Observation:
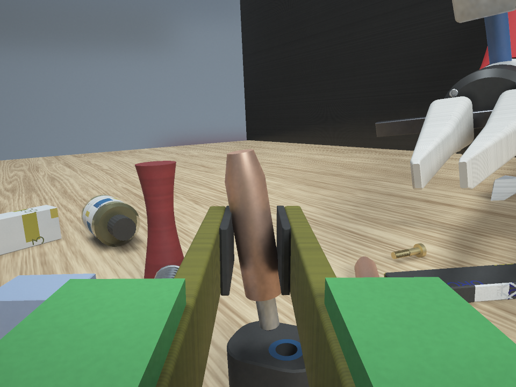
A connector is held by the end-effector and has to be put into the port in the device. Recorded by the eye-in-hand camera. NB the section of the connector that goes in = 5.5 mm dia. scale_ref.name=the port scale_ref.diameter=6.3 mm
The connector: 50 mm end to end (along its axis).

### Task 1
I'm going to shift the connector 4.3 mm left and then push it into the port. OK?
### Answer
No. That move goes the wrong way. Tilt the connector's top 7 deg right, pivoting on its tip. Move the connector 4.3 mm right. Then guide it straight in.
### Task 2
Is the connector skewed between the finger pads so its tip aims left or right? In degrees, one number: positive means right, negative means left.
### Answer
9
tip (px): (270, 327)
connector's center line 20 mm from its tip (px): (258, 261)
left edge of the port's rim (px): (275, 349)
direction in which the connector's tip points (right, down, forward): [0.16, 0.96, 0.22]
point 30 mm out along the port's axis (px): (283, 248)
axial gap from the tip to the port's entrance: 7.1 mm
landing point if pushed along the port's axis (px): (271, 349)
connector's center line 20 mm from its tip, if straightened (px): (267, 259)
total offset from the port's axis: 4.3 mm
